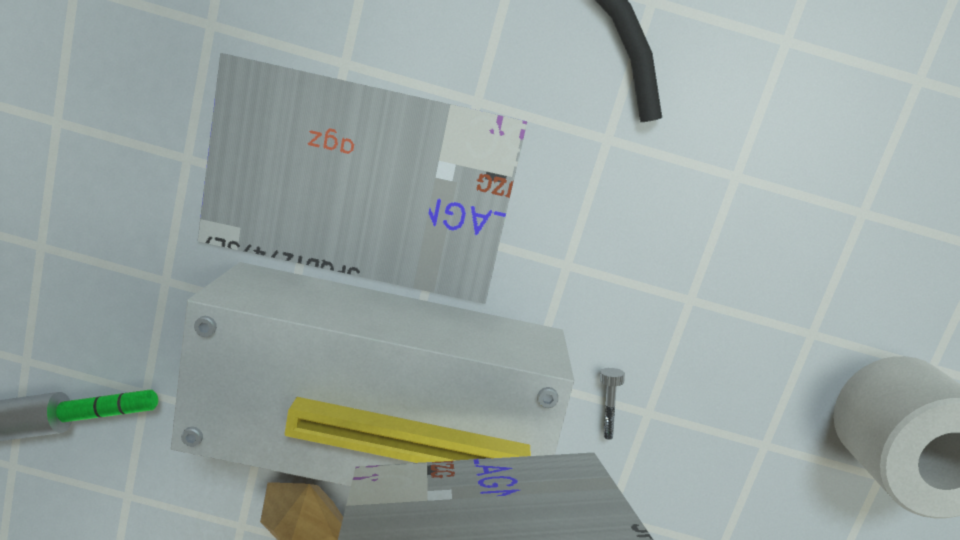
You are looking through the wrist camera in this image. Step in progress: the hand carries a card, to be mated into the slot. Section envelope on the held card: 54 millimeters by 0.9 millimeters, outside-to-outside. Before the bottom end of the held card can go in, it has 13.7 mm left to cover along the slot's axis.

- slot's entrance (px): [407, 447]
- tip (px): [476, 460]
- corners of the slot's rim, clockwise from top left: [297, 419], [519, 465], [517, 474], [295, 428]
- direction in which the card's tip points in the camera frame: [-0.08, -0.10, 0.99]
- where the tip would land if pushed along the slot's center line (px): [478, 432]
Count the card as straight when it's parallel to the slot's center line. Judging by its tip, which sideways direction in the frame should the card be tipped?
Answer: Right
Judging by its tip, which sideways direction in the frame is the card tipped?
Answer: Left
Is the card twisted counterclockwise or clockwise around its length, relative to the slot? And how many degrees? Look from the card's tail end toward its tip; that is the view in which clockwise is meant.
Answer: counterclockwise, 14 degrees
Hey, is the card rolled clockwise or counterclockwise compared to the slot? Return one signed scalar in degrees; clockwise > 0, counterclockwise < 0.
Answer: -14
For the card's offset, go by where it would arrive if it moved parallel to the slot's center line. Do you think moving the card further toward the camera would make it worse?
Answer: Yes
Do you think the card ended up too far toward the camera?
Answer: Yes
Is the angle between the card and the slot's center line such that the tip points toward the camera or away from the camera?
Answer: away
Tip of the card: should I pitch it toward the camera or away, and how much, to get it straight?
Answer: Toward, 10°
